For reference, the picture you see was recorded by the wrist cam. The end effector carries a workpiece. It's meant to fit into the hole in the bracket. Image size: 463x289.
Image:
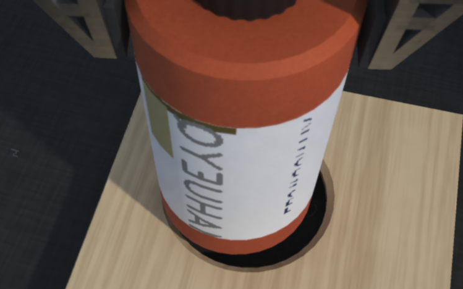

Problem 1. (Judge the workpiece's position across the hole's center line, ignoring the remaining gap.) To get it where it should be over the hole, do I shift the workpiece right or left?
right

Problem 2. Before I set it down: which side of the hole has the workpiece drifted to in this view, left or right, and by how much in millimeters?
Left, 3.7 millimeters

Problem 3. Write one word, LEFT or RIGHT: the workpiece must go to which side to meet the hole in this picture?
RIGHT
